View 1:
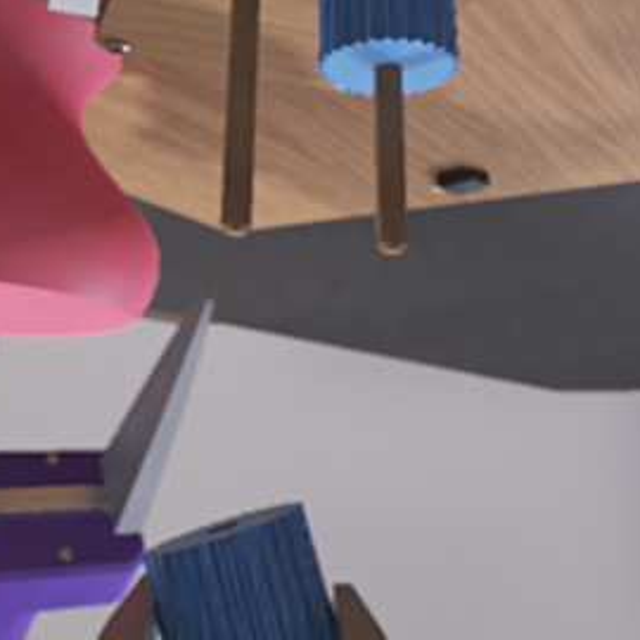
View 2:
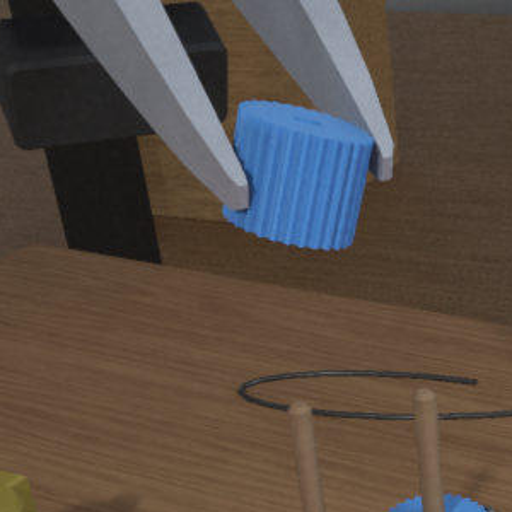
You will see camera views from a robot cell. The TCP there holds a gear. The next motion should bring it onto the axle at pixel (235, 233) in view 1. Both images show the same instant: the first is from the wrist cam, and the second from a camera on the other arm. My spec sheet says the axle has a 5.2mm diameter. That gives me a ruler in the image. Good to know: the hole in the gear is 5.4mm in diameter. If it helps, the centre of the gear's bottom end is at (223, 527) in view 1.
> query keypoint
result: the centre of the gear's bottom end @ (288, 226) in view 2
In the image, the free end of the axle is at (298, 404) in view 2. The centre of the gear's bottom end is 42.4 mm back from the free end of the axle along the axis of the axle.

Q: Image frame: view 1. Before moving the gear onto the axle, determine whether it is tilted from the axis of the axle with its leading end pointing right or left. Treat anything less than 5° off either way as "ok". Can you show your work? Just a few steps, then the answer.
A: Leading end at (223, 527)
10 mm back along its center line: (241, 600)
If it were straight, that would be at (219, 604)
The difference has a component of 21.5 px right
At about 6.82 px/mm, that's 21.5 / 6.82 = 3.2 mm
Its tail end leans asin(3.2 / 10) = 19° that way, so its leading end points left
Answer: Left
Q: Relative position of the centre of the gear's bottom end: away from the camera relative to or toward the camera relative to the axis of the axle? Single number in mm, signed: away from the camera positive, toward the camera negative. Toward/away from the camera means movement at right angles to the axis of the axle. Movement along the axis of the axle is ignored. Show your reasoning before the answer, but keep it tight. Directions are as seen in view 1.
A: View 1: leading end at (223, 527), axle at (235, 233)
View 2: leading end at (288, 226), axle at (298, 404)
Let g be the gap along the axis, d the offset away from view 1's camera, and s the offset to the right in view 1
s ≈ 0.1 mm
In view 1 it looks 43.8 mm out along the axis: 0.97 g + 0.23 d = 43.8
In view 2 it looks 33.5 mm out along the axis: 0.9 g - 0.42 d + 0.11 s = 33.5
Solving: g = 42.5 mm, d = 11.3 mm
Answer: +11.3
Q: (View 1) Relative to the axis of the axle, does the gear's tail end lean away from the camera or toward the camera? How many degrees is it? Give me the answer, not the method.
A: Away, 2°
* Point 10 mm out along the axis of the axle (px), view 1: (232, 297)
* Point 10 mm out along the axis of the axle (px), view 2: (292, 362)
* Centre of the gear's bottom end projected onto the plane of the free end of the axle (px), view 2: (315, 425)
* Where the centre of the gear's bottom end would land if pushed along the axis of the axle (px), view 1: (235, 248)
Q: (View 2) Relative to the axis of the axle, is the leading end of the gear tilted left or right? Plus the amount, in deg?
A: Left, 18°
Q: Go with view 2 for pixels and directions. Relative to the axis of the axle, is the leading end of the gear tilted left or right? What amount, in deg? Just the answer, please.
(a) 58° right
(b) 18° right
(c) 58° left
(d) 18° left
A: d
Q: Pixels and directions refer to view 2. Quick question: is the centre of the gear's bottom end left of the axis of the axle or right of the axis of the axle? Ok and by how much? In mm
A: Right, 3.0 mm
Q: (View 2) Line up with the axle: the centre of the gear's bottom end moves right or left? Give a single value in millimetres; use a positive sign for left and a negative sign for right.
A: +3.0
